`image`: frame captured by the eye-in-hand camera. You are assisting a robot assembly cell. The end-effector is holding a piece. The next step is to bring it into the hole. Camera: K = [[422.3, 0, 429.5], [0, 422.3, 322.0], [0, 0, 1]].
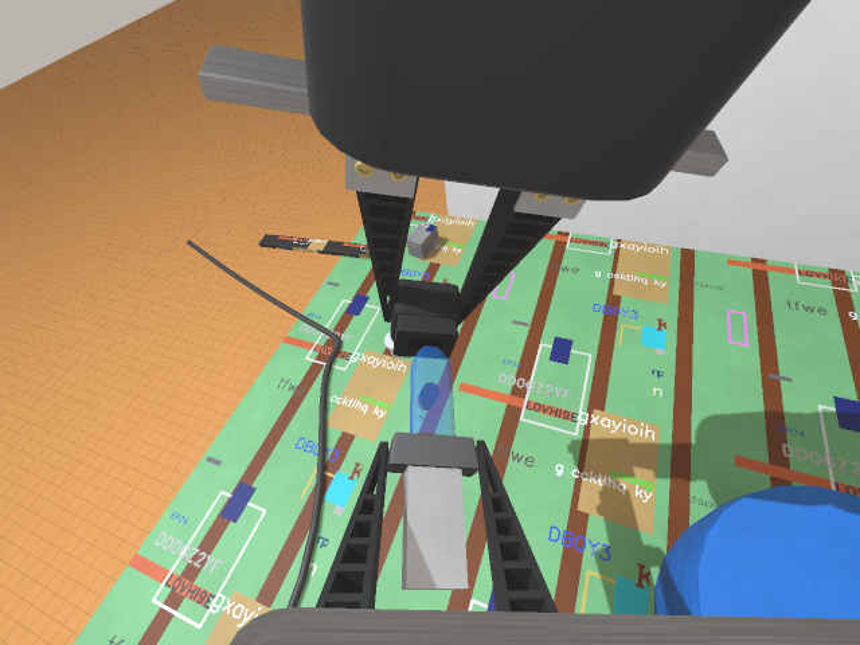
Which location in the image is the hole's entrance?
(424, 345)

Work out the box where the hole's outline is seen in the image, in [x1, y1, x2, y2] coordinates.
[406, 338, 442, 352]

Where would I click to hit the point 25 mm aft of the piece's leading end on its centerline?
(431, 410)

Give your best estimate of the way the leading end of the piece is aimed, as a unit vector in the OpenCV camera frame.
[-0.01, -0.82, 0.58]

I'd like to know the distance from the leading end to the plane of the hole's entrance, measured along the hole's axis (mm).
1.1

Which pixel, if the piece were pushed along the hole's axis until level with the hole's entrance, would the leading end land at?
(430, 346)

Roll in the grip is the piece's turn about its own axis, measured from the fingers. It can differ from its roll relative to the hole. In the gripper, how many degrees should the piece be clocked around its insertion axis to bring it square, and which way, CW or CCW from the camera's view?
14° CCW

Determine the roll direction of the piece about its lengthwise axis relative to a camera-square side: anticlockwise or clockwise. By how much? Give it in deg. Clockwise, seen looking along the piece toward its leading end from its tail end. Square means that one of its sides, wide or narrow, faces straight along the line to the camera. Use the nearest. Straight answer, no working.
14° clockwise

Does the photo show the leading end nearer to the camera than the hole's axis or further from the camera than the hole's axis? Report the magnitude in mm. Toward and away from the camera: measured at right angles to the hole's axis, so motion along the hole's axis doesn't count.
0.6 mm further
